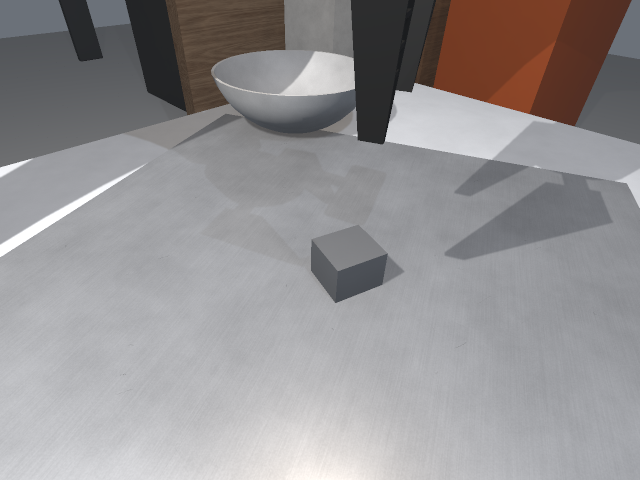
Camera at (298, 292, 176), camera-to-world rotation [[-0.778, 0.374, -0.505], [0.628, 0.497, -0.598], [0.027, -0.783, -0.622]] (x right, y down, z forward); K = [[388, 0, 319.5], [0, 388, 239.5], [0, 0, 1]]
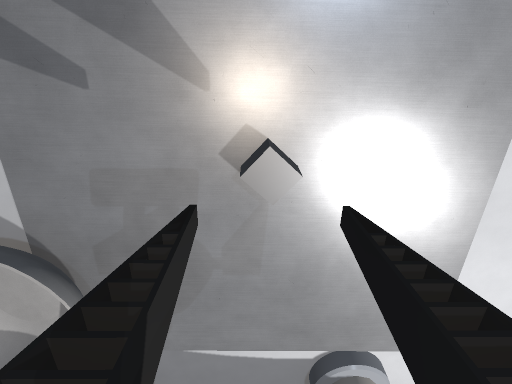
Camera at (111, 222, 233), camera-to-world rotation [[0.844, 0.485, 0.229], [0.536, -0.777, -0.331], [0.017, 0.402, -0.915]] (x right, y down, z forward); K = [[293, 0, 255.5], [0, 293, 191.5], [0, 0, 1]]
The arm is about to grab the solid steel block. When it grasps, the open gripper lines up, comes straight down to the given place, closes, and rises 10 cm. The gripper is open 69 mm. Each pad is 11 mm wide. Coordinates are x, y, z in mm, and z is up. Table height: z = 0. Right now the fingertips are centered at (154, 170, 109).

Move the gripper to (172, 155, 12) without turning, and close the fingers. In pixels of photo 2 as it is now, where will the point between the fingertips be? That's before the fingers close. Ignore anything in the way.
(270, 183)

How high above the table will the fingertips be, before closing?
12 mm

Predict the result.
It slips out as the fingers close.
